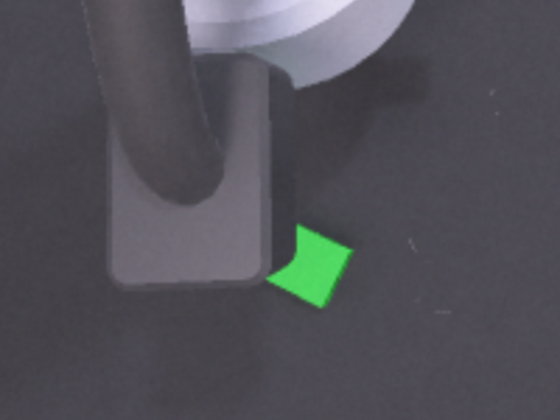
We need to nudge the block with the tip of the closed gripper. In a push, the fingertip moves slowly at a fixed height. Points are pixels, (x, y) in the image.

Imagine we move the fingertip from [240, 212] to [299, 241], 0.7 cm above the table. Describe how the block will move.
It slides, and turns clockwise by about 35° (seen from above).

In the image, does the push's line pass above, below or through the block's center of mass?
Above it

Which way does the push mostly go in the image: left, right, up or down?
right
